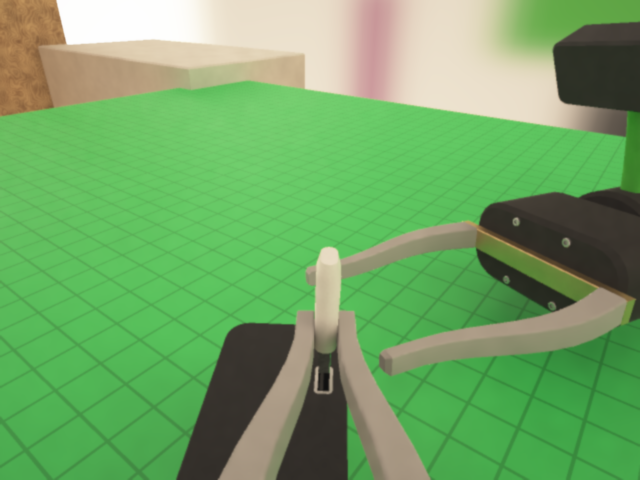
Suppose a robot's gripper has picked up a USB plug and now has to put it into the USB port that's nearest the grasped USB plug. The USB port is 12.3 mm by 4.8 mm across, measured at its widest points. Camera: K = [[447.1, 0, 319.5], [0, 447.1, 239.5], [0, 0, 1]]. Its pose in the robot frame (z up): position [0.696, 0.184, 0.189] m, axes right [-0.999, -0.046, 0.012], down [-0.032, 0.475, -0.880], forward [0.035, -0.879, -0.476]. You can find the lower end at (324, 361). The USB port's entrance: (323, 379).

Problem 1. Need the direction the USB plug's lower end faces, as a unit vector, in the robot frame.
[0.02, -0.09, -1.00]

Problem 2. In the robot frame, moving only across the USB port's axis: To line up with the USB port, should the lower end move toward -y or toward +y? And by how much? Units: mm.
0.1 mm -y

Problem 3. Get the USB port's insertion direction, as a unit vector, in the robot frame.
[0.00, 0.00, -1.00]

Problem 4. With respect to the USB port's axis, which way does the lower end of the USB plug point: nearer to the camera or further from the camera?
further

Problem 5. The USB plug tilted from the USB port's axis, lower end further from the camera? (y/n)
yes

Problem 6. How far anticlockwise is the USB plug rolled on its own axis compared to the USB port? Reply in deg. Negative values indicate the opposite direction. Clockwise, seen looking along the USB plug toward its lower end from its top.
+2

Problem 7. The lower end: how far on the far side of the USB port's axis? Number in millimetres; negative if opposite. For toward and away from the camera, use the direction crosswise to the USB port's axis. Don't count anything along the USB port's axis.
-0.1

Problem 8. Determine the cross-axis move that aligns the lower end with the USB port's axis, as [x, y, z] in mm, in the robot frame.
[0.0, -0.1, 0.0]
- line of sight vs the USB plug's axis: 41 degrees
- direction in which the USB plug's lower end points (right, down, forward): [-0.03, 0.83, 0.56]
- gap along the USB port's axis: 10.0 mm
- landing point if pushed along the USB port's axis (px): (323, 379)
